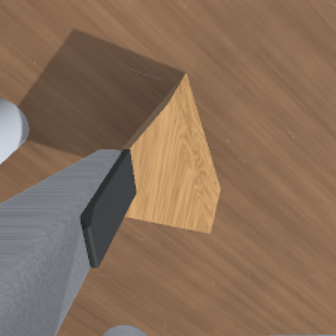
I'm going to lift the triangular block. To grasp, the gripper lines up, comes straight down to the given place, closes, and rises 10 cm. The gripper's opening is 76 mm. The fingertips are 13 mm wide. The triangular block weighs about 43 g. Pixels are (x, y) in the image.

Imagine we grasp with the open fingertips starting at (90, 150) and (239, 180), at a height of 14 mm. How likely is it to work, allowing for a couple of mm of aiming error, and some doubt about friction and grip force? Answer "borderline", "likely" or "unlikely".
likely
